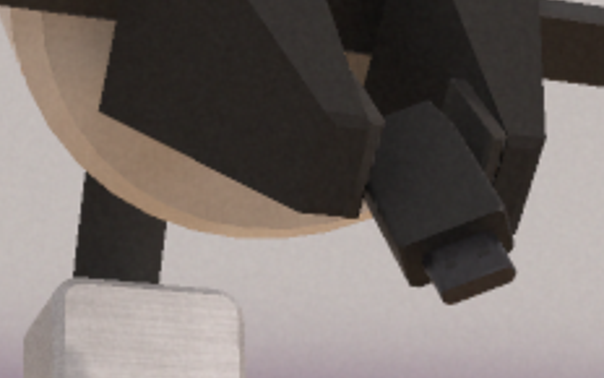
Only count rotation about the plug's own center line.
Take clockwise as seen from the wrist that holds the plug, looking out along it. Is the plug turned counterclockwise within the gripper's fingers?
no

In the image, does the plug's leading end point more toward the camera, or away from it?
toward
